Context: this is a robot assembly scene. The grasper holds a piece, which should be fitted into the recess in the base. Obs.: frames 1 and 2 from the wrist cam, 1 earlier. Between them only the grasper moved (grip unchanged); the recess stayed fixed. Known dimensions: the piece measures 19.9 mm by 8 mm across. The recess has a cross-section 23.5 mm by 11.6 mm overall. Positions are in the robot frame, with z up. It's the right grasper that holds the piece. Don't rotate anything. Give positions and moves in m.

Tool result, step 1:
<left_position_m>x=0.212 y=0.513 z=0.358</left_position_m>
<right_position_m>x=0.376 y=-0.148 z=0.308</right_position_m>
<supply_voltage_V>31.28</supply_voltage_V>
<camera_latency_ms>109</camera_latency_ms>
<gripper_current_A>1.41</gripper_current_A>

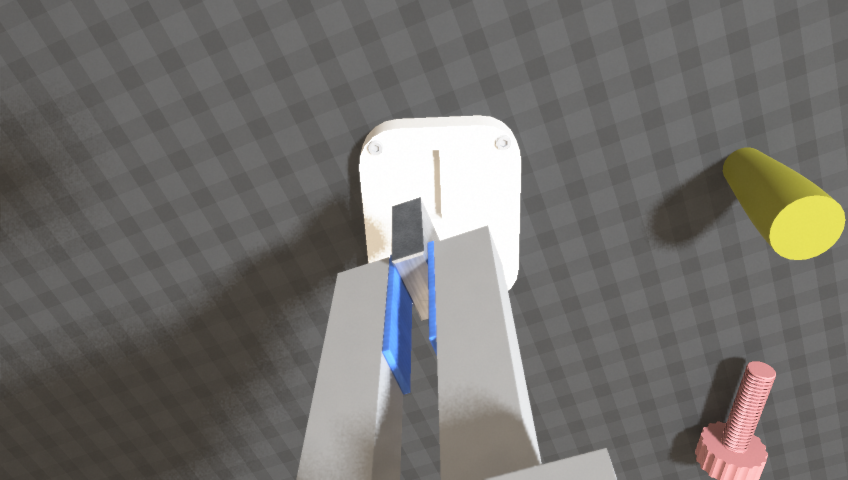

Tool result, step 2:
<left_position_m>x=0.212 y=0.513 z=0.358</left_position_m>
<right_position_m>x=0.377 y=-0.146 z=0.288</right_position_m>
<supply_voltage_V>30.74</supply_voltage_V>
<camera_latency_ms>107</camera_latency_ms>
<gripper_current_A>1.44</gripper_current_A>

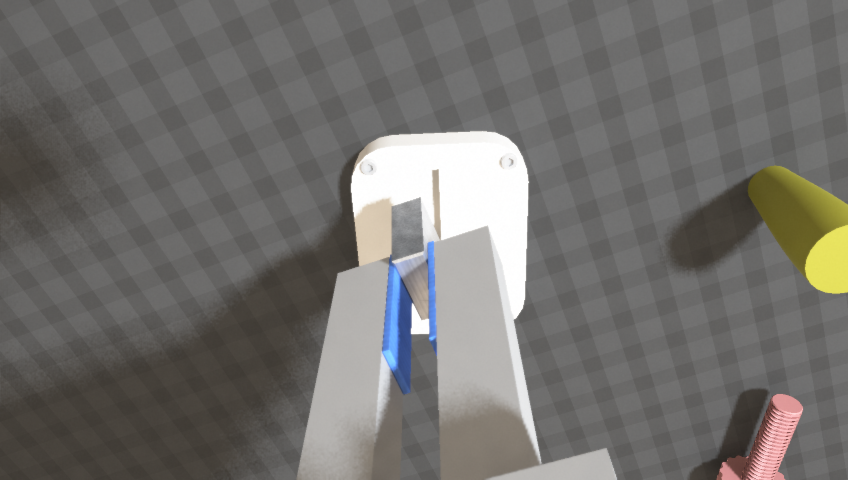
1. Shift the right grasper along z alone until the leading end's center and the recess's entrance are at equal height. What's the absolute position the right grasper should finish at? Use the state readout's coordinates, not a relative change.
x=0.377 y=-0.146 z=0.273

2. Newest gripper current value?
1.44 A

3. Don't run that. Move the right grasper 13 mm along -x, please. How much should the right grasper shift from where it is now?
x=-0.013 y=0.000 z=0.000

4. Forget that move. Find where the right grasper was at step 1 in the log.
x=0.376 y=-0.148 z=0.308
